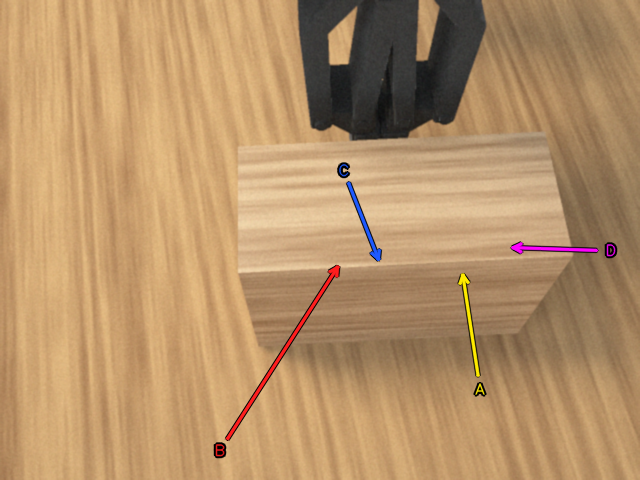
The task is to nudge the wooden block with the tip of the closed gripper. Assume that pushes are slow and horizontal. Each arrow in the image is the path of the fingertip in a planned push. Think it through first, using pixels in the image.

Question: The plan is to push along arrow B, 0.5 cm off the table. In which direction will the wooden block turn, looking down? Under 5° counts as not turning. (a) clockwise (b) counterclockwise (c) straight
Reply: Center of mass: [390, 247]
Path: [227, 438] to [337, 267]
Looking along the push, its line passes 1.9 cm left of the center of mass.
Pushing on the left turns it clockwise.
Answer: a
